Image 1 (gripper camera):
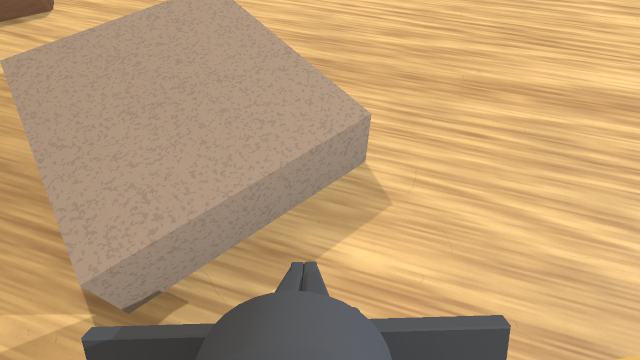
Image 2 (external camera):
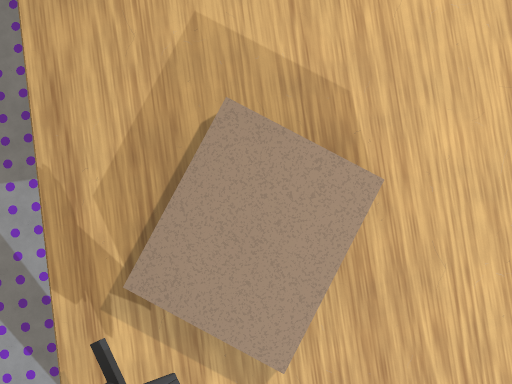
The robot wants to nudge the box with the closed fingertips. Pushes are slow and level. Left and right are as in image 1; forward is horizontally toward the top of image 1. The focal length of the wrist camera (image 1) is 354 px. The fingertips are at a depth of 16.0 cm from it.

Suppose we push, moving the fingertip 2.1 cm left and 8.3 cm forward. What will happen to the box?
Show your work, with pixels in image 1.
The push goes from [304, 270] to [271, 134].
In image 1, it goes mostly up.
The center of mass is at [181, 110]. Projected to the push's height, it's at [172, 92].
The push's line passes right of the center of mass.
Pushing up, right of the center of mass, turns it counterclockwise.
Answer: It slides, and turns counterclockwise by about 10° (seen from above).

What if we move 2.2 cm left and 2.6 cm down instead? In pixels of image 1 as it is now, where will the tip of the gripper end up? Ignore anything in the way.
[264, 289]

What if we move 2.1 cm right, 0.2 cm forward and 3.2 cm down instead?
[347, 289]

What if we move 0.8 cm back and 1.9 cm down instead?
[306, 301]

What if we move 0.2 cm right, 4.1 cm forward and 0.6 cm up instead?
[309, 188]

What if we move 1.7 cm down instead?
[306, 283]

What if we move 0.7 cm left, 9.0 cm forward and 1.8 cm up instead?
[293, 103]

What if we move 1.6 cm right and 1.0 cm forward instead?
[338, 250]
